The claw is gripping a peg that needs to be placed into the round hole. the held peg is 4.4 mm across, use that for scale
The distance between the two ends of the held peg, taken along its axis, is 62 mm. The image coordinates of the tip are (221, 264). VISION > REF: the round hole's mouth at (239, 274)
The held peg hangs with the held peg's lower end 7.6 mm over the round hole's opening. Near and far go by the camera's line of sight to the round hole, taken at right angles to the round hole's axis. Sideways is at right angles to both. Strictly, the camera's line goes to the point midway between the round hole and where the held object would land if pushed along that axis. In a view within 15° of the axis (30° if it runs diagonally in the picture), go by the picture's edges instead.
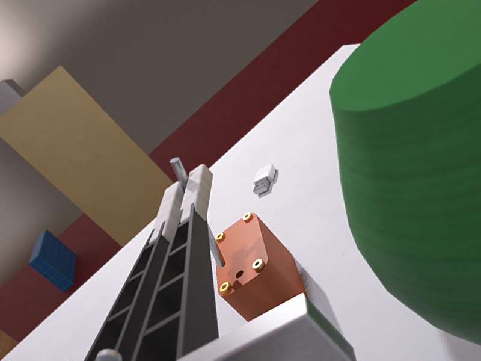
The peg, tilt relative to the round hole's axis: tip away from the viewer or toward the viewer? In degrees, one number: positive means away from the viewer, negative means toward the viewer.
9
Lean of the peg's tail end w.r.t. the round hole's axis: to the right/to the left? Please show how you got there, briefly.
Tip at (221, 264)
50 mm back along its center line: (185, 183)
If it were straight, that would be at (154, 197)
The difference has a component of 31.1 px to the right
At about 2.18 px/mm, that's 31.1 / 2.18 = 14.3 mm
Its tail end leans asin(14.3 / 50) = 17° that way, so its tip points to the left
So: Right
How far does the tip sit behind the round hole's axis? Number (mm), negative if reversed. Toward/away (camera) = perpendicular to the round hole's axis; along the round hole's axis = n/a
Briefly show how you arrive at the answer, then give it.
Tip at (221, 264), round hole at (239, 274)
Gap along the axis ≈ 7.6 mm
Pushed straight in, it lands at (231, 273)
Its miss has a component of 6.4 px away from the viewer
Scale that way ≈ 1.0 px/mm
Offset = 6.4 / 1.0 = 6.4 mm
So: 6.4
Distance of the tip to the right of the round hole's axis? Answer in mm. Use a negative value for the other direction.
-2.8
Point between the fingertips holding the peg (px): (189, 182)
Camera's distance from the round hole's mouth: 22.9 cm
